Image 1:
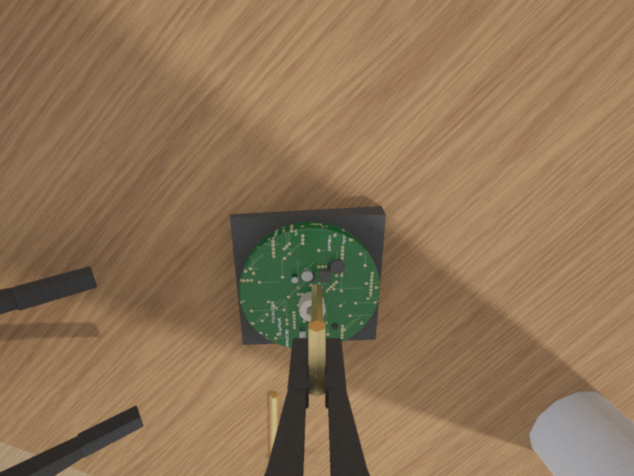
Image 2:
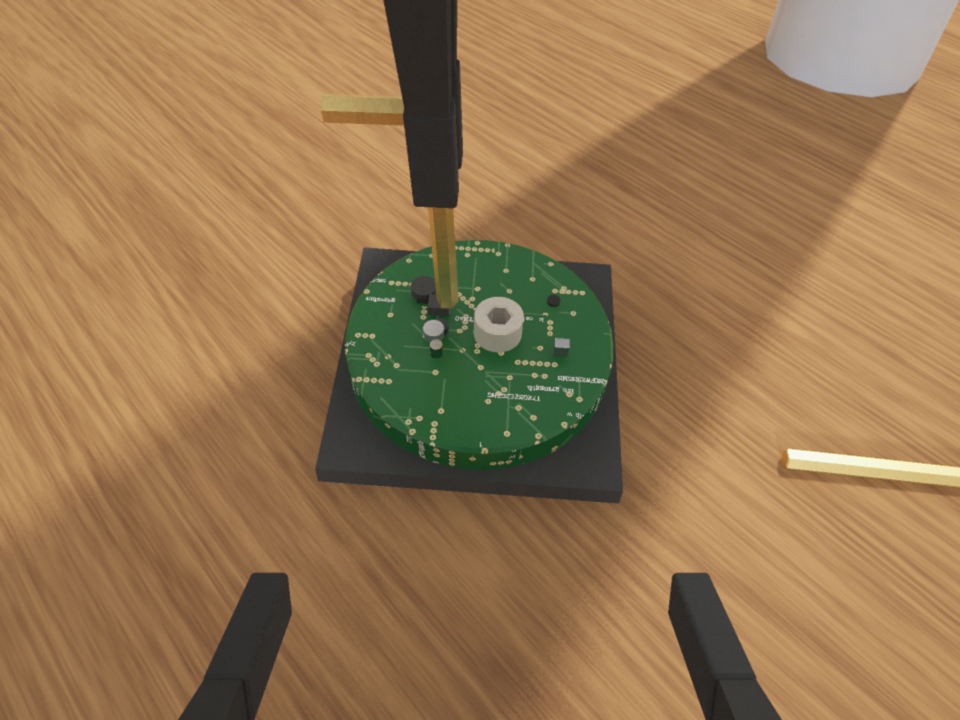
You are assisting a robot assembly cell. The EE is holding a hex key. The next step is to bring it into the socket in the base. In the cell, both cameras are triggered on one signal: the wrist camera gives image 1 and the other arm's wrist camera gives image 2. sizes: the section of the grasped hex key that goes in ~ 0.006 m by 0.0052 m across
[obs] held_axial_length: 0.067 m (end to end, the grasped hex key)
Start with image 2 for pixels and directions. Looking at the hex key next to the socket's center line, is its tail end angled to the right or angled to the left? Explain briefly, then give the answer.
Leading end at x=447, y=301
30 mm back along its center line: x=442, y=227
If it were straight, that would be at x=447, y=221
The difference has a component of 4.9 px to the left
At about 4.1 px/mm, that's 4.9 / 4.1 = 1.2 mm
Its tail end leans asin(1.2 / 30) = 2° that way, so its leading end points to the right
Final answer: Left

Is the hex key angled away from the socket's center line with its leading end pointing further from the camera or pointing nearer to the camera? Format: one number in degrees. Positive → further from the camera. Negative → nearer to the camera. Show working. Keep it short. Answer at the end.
If it were straight, the hex key would be seen about 40° from end-on
It's seen about 37° from end-on
Its tail end leans 40 - 37 = 3° nearer to the camera, so its leading end points further from the camera
Final answer: 3

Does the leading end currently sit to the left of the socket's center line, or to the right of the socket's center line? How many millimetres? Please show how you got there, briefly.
Leading end at x=447, y=301, socket at x=499, y=314
Gap along the axis ≈ 1.5 mm
Pushed straight in, it lands at x=447, y=304
Its miss has a component of 51.8 px to the left
Scale that way ≈ 3.59 px/mm
Offset = 51.8 / 3.59 = 14.4 mm
Final answer: Left, 14.4 mm

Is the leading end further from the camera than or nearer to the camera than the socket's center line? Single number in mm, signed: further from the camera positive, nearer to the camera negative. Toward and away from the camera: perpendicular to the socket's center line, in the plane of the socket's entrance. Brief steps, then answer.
Image 2: leading end at x=447, y=301, socket at x=499, y=314
Image 1: leading end at x=317, y=288, socket at x=312, y=311
Let g be the gap along the axis, d the offset away from image 2's camera, and s the offset to the right in image 2
s ≈ -14.4 mm
In image 2 it looks 2.5 mm out along the axis: 0.63 g + 0.77 d + 0.04 s = 2.5
In image 1 it looks 3.3 mm across the axis (right is positive): 1.0 d - 0.03 s = 3.3
Solving: g = 1.4 mm, d = 2.9 mm
Final answer: 2.9

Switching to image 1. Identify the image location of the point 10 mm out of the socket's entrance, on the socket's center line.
x=313, y=322

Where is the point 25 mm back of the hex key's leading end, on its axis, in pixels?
x=317, y=316

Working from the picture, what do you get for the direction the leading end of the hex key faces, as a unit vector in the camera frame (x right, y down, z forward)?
[0.00, -0.35, 0.94]

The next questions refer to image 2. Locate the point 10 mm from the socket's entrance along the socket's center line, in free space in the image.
x=501, y=290

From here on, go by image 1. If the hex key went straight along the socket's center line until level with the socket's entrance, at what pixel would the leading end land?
x=316, y=287
